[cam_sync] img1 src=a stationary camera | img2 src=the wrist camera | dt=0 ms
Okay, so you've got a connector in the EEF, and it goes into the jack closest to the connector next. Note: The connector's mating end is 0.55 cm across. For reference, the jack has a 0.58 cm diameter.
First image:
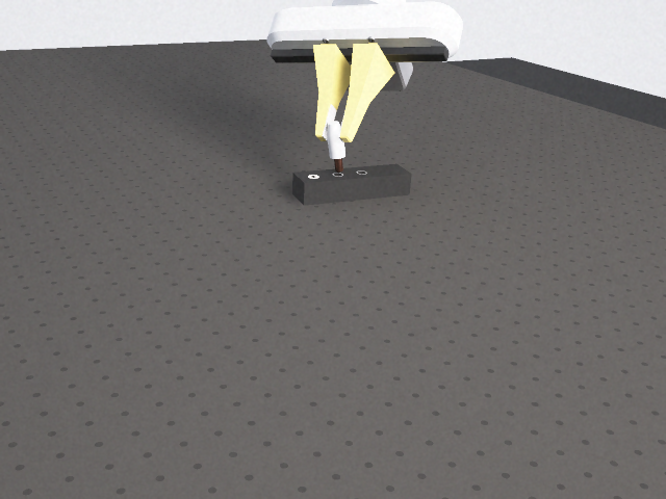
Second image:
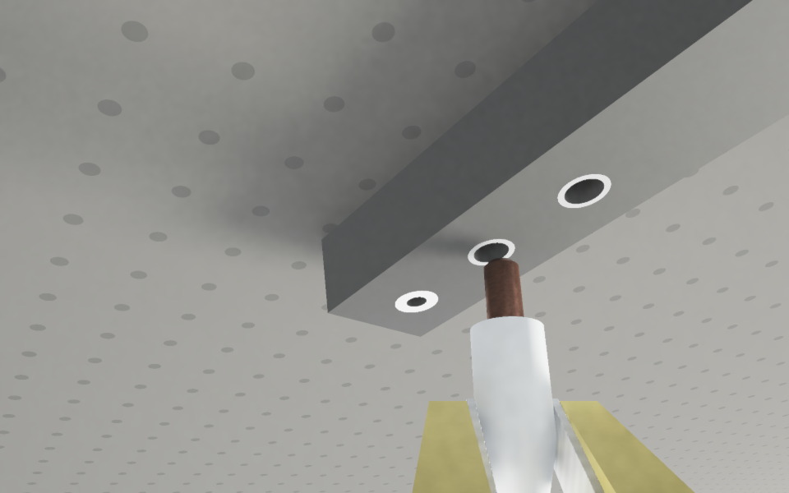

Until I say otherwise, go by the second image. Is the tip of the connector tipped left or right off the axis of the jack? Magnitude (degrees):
9° right
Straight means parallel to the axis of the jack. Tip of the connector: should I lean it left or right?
Left.
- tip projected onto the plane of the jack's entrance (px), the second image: (497, 250)
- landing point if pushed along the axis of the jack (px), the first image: (339, 174)
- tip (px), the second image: (500, 262)
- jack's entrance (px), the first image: (337, 174)
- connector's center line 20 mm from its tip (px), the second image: (511, 389)
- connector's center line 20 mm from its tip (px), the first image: (336, 143)
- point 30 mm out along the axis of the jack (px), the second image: (541, 439)
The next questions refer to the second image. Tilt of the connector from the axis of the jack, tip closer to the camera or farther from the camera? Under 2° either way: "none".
closer
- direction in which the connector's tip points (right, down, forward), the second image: [0.00, -0.89, 0.46]
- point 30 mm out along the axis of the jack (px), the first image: (340, 131)
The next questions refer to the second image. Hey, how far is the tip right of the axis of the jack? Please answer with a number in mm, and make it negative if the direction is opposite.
+1
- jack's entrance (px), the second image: (491, 252)
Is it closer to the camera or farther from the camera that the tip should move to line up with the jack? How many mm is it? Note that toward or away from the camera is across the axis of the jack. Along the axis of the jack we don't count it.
0 mm
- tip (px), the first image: (339, 171)
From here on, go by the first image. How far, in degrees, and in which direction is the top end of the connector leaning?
10° to the left
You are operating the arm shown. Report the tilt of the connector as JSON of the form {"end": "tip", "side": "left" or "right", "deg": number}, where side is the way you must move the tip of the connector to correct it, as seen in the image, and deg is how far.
{"end": "tip", "side": "left", "deg": 10}
